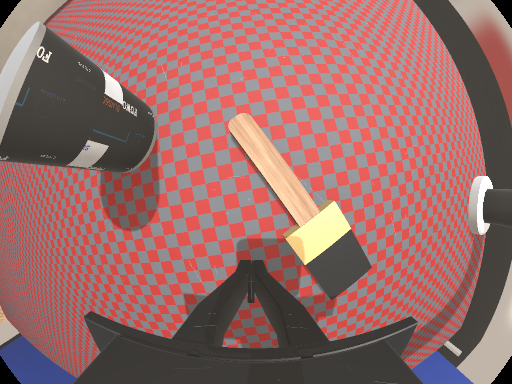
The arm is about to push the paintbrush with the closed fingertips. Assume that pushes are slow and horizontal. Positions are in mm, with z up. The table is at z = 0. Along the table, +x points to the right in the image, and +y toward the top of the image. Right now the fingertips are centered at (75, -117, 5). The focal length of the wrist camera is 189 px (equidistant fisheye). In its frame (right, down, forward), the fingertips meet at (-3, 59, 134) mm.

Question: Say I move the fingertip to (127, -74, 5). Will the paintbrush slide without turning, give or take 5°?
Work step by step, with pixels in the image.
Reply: The push goes from (251, 269) to (322, 213).
In the image, it goes mostly right.
The center of mass is at (311, 223).
The push's line passes through the center of mass.
Pushing right, through the center of mass, slides it with almost no turn.
Answer: Yes.
